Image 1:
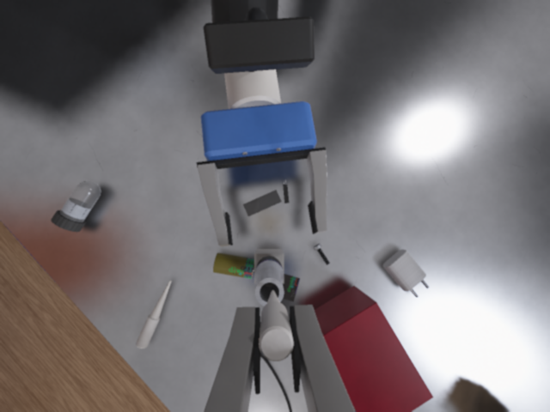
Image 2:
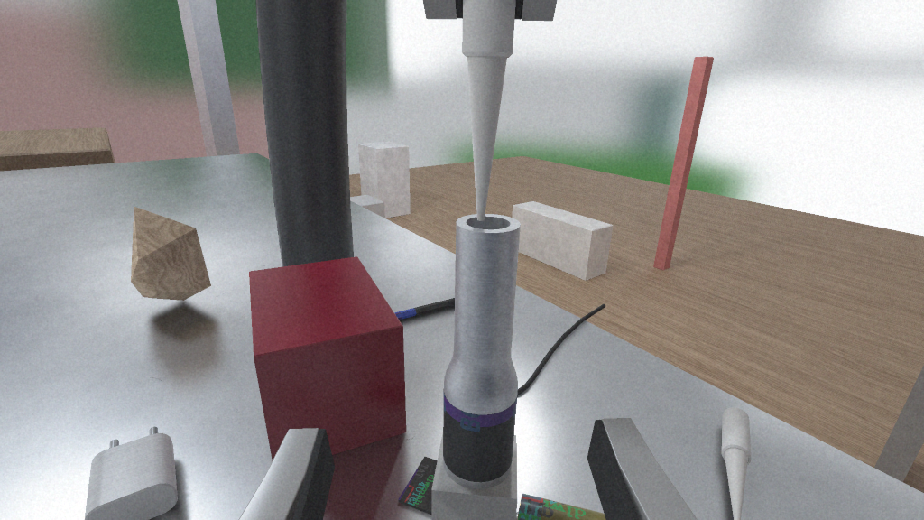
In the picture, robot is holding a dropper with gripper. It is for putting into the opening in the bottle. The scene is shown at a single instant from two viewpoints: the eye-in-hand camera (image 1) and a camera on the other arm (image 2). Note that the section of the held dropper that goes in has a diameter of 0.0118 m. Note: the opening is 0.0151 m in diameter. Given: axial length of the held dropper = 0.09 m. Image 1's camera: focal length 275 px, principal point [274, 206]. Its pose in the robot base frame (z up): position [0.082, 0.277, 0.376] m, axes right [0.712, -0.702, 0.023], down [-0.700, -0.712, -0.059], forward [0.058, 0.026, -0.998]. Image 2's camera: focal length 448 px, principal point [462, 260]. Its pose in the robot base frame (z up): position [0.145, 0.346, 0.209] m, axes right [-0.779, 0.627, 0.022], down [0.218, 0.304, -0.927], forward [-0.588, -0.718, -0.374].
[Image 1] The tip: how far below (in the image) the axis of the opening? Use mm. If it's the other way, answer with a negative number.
-0.7
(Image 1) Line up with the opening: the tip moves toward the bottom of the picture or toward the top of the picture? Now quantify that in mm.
down, 0.7 mm
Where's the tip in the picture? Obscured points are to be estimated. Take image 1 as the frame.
[272, 291]
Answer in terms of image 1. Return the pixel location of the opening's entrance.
[269, 292]
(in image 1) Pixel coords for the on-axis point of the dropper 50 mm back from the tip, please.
[274, 313]
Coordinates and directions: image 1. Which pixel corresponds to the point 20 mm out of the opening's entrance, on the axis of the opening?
[269, 299]
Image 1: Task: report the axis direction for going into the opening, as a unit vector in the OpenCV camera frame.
[-0.02, 0.06, 1.00]
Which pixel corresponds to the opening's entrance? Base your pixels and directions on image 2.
[488, 222]
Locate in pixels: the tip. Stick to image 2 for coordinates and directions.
[480, 220]
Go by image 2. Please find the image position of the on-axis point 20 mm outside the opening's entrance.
[490, 163]
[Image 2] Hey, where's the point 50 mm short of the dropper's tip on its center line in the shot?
[487, 58]
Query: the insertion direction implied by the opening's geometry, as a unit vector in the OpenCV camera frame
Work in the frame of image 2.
[-0.02, 0.93, 0.37]
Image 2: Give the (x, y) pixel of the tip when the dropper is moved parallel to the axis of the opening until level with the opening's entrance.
[480, 222]
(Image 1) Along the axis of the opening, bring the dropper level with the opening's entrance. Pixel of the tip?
[272, 291]
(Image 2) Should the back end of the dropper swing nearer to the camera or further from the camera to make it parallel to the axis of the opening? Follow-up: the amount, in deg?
0 degrees
